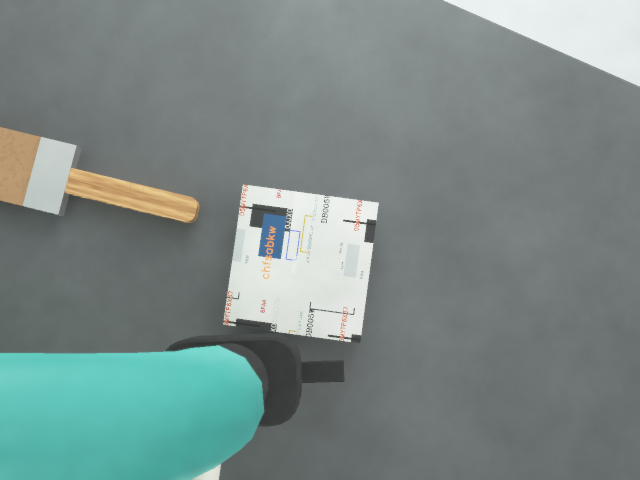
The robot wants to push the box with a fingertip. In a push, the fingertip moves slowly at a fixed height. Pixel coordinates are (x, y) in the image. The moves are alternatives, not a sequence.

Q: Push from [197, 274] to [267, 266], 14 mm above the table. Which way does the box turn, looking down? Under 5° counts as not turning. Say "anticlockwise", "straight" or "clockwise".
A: straight

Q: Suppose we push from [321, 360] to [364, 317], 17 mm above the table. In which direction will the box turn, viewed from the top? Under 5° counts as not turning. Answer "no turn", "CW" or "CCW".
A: CCW

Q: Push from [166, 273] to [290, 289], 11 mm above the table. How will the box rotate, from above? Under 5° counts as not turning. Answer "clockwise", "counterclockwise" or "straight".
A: counterclockwise

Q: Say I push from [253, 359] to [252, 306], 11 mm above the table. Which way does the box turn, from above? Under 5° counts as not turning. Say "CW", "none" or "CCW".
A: CW

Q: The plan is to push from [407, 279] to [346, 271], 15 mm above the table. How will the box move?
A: It slides along with almost no turn.
